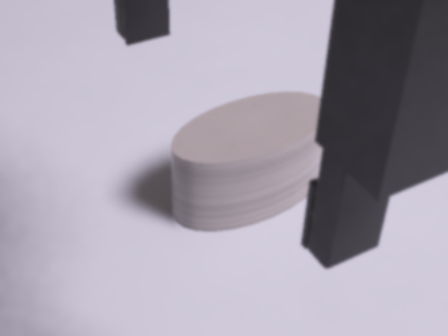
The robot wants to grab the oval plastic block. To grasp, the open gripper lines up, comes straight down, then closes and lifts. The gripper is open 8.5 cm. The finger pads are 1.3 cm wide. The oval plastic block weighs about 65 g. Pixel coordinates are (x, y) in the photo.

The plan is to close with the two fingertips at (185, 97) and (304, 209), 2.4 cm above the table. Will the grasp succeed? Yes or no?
Yes
